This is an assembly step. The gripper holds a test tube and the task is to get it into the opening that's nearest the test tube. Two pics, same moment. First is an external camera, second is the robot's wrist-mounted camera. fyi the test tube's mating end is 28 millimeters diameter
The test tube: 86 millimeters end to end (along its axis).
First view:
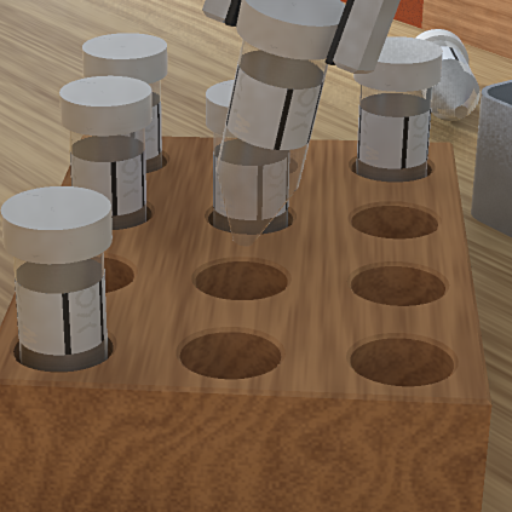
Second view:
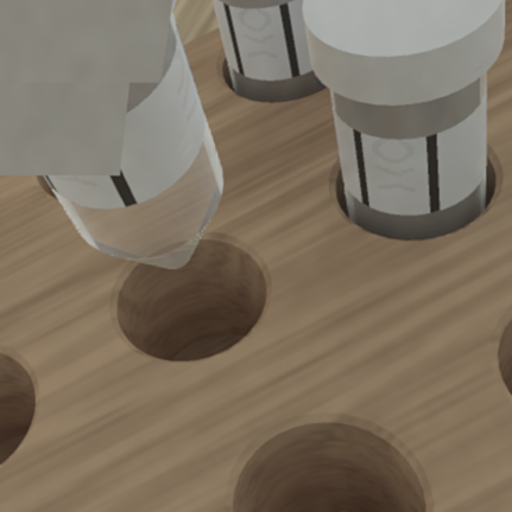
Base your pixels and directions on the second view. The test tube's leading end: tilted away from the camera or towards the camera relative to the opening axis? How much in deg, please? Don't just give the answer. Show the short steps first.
If it were straight, the test tube would be seen about 42° from end-on
It's seen about 30° from end-on
Its top leans 42 - 30 = 12° towards the camera, so its leading end points away from the camera
=> Away, 12°
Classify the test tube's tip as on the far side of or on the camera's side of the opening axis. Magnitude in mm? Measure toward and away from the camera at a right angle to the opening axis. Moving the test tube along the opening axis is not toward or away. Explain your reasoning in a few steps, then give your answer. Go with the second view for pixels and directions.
The second view: leading end at (174, 253), opening at (188, 293)
The first view: leading end at (243, 240), opening at (241, 277)
Let g be the gap along the axis, d the offset away from the second view's camera, and s the offset to the right in the second view
s ≈ 0.0 mm
In the second view it looks 8.5 mm out along the axis: 0.63 g + 0.78 d = 8.5
In the first view it looks 12.6 mm out along the axis: 0.9 g + 0.11 d + 0.43 s = 12.6
Solving: g = 14.1 mm, d = -0.5 mm
=> Camera's side, 0.5 mm
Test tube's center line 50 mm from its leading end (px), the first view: (272, 108)
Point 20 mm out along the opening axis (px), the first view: (241, 224)
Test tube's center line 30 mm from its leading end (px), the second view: (137, 174)
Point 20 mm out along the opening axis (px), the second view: (167, 232)
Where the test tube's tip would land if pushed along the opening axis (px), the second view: (189, 295)
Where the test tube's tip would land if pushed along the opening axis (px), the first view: (242, 278)
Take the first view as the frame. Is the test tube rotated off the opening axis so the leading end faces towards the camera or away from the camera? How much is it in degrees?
Away, 5°
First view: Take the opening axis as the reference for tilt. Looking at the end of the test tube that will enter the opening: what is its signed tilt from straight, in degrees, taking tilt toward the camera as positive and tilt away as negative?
-5°
